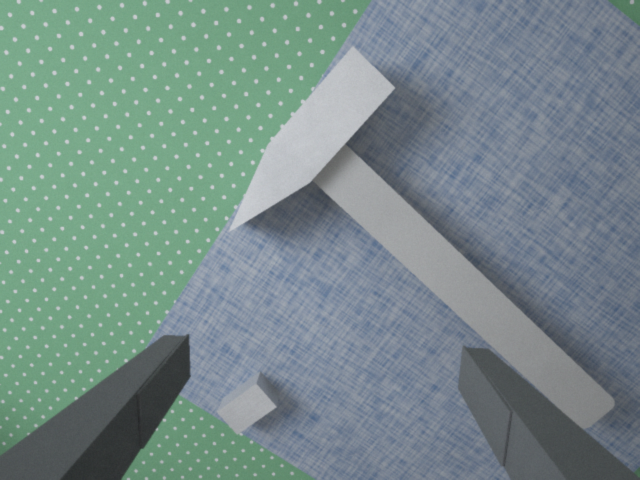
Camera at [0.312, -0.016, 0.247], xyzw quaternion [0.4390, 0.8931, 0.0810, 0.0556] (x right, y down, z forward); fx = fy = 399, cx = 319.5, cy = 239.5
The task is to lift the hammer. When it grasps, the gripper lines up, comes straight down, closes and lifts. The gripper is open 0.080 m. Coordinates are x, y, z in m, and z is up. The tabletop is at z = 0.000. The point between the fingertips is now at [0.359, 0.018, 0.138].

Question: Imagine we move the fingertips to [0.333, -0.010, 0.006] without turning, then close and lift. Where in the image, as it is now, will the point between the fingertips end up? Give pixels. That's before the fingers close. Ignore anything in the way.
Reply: [317, 195]

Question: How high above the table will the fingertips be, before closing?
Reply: 0.006 m

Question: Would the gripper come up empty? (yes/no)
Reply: yes

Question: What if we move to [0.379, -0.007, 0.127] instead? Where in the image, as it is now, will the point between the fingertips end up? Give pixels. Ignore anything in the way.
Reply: [225, 345]

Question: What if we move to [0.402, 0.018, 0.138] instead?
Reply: [241, 459]
